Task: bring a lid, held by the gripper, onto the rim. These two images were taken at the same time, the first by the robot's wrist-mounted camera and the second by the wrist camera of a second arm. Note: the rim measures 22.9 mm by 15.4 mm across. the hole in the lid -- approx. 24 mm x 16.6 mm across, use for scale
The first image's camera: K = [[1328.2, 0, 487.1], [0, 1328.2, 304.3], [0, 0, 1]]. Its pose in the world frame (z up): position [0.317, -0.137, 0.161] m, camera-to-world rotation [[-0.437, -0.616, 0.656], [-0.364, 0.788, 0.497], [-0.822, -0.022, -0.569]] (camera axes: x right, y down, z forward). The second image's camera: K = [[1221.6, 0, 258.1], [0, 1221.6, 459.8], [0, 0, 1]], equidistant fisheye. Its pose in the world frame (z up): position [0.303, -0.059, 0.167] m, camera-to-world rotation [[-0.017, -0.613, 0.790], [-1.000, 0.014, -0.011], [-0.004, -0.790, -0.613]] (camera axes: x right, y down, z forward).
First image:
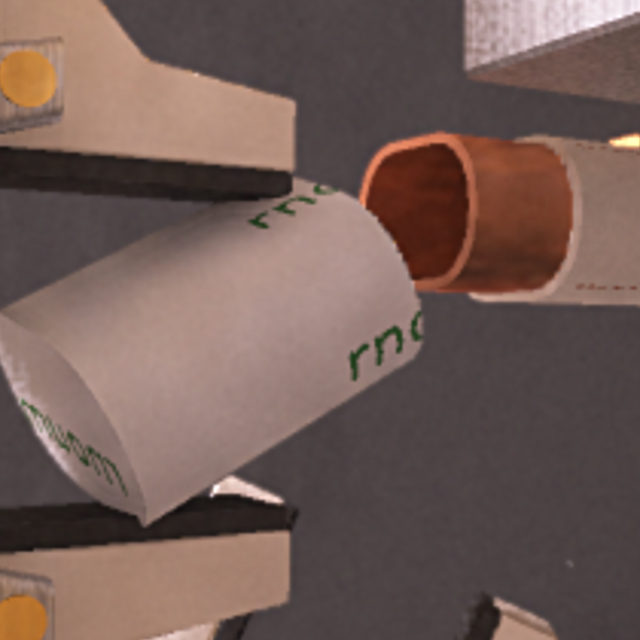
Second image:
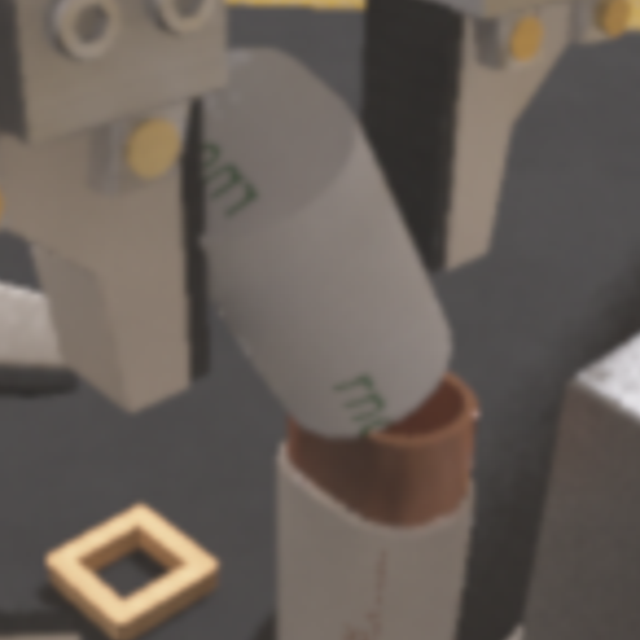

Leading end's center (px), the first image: (338, 266)
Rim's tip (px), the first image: (413, 213)
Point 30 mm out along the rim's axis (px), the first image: (126, 193)
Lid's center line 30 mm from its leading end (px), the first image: (67, 417)
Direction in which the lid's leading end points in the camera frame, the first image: [0.73, -0.46, 0.50]
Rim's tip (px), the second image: (381, 386)
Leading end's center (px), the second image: (344, 338)
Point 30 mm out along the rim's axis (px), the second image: (395, 135)
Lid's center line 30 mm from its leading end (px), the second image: (232, 138)
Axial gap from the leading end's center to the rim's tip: 8.3 mm
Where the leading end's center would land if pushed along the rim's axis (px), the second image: (341, 402)
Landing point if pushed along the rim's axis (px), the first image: (410, 269)

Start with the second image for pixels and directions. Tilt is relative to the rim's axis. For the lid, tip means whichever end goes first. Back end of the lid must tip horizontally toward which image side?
Right

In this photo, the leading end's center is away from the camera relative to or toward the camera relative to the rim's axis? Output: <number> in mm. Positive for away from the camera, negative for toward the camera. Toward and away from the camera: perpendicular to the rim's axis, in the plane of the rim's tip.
-3.7

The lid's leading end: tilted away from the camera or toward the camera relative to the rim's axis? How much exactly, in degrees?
Away, 20.7°

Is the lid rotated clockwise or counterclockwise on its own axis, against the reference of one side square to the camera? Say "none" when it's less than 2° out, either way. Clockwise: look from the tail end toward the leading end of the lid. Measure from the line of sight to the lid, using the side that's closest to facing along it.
Counterclockwise

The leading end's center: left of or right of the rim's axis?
Left

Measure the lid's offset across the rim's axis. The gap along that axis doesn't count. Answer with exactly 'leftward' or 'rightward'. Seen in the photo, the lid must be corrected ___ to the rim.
rightward

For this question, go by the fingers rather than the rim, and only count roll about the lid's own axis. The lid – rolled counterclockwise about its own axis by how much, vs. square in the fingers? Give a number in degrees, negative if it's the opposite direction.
-15.7

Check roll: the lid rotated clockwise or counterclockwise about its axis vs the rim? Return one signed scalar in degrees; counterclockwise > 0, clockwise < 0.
-15.5

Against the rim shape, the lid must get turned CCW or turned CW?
CCW

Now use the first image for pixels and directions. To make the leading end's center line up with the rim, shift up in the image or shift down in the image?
Up

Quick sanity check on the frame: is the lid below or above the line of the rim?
Below
